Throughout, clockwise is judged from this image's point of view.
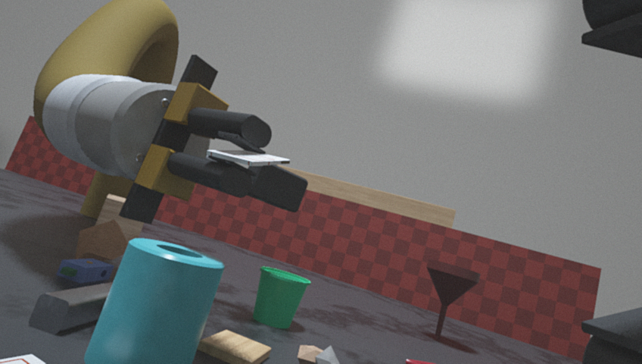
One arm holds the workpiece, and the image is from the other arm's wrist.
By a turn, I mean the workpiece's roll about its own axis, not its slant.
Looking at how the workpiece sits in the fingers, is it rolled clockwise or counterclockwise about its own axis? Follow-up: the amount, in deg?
counterclockwise, 23°
